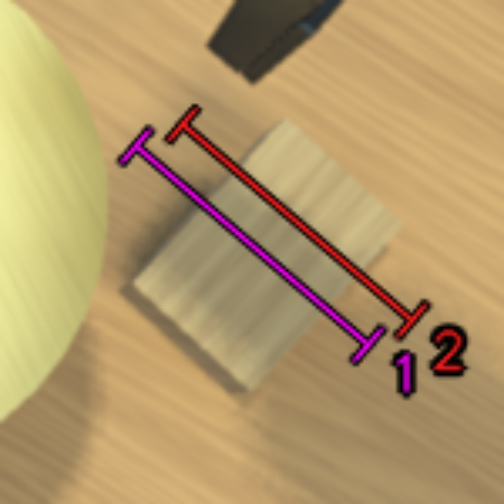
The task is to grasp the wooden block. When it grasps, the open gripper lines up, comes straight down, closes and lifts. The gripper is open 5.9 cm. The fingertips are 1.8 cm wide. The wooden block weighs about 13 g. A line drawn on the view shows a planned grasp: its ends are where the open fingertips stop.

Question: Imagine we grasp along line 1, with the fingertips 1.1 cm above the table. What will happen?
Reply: It's held firmly, and lifts cleanly.
